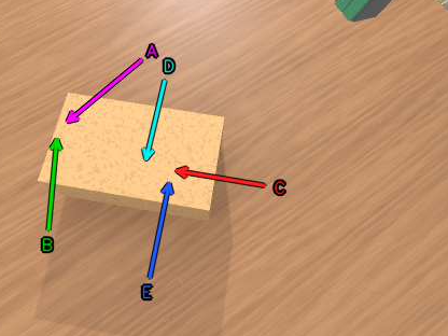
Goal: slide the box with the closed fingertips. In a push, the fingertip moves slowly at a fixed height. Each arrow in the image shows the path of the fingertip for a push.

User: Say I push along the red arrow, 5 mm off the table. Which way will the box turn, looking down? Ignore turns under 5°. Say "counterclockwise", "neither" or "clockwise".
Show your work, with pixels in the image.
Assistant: The push goes from (264, 185) to (177, 170).
In the image, it goes mostly left.
The center of mass is at (140, 158). Projected to the push's height, it's at (144, 166).
The push's line passes through the center of mass.
Pushing left, through the center of mass, slides it with almost no turn.
Answer: neither
